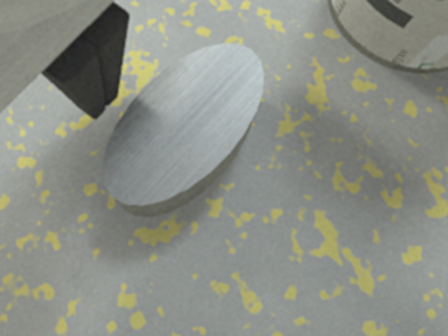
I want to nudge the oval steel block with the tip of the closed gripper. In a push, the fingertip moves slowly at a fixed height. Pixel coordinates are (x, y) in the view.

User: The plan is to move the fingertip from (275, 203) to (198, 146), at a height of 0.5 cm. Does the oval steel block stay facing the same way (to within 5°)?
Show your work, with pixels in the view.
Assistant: In the view, it goes mostly left.
The center of mass is at (186, 131). Projected to the push's height, it's at (187, 138).
The push's line passes through the center of mass.
Pushing left, through the center of mass, slides it with almost no turn.
Answer: Yes.
